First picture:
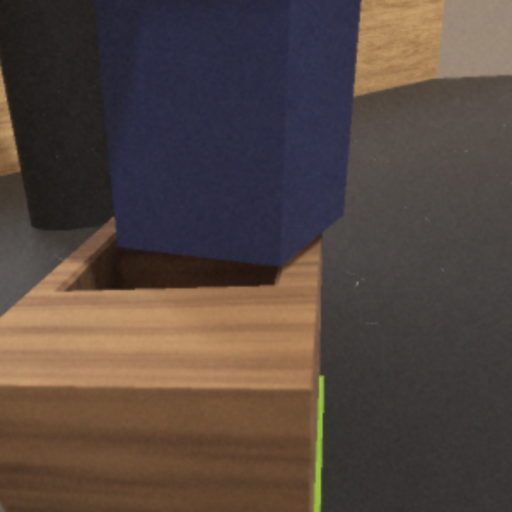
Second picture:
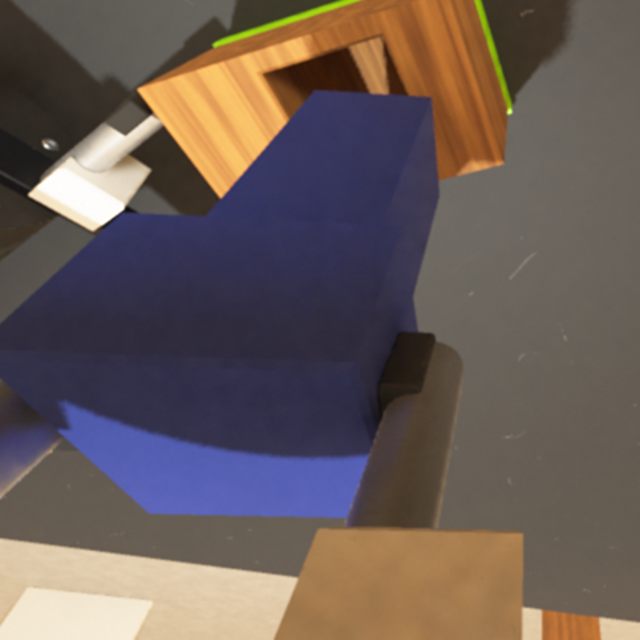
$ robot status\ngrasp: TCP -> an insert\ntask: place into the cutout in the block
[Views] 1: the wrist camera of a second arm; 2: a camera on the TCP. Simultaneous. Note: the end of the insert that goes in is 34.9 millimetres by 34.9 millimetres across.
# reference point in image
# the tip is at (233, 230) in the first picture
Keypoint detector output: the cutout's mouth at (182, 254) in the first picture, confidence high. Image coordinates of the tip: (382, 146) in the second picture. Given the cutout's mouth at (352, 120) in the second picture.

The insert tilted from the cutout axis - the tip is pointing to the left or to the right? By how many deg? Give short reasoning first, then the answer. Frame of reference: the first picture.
Tip at (233, 230)
30 mm back along its center line: (233, 68)
If it were straight, that would be at (226, 69)
The difference has a component of 6.9 px to the right
At about 5.48 px/mm, that's 6.9 / 5.48 = 1.3 mm
Its back end leans asin(1.3 / 30) = 2° that way, so its tip points to the left
Final answer: 2 degrees left
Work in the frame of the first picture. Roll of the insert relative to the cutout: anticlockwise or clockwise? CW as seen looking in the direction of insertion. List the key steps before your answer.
Across its tip, its midline runs from (161, 223) to (314, 238)
Matched to the cutout, that would run from (151, 230) to (320, 230)
So it's rolled about 18° clockwise
Final answer: Clockwise
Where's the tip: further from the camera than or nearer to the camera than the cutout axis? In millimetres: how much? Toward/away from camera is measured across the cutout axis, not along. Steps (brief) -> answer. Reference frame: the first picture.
The first picture: tip at (233, 230), cutout at (182, 254)
The second picture: tip at (382, 146), cutout at (352, 120)
Let g be the gap along the axis, d the offset away from the first picture's camera, and s the offset to the right in the first picture
s ≈ 10.7 mm
In the first picture it looks 3.8 mm out along the axis: 0.96 g + 0.28 d - 0.01 s = 3.8
In the second picture it looks 1.1 mm out along the axis: 0.47 g - 0.82 d + 0.32 s = 1.1
Solving: g = 2.8 mm, d = 4.4 mm
Final answer: 4.4 mm further
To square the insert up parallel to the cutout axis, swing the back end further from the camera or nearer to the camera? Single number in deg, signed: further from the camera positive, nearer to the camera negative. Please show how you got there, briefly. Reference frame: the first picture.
If it were straight, the insert would be seen about 76° from end-on
It's seen about 74° from end-on
Its back end leans 76 - 74 = 2° nearer to the camera, so its tip points further from the camera
Final answer: 2
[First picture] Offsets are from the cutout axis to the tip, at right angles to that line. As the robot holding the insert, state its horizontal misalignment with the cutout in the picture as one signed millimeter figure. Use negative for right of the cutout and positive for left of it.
-10.7 mm
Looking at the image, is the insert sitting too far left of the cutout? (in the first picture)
No
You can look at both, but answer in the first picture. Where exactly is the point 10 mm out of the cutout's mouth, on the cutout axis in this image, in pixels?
(178, 205)
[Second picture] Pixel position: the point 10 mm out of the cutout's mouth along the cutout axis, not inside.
(343, 132)
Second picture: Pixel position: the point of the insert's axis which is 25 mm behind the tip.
(362, 187)
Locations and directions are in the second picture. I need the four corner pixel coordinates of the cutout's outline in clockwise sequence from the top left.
(260, 74), (381, 37), (434, 160), (328, 188)
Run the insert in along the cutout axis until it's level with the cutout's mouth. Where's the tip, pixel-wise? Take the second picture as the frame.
(384, 143)
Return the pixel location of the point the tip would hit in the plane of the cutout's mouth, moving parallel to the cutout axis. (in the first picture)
(234, 243)
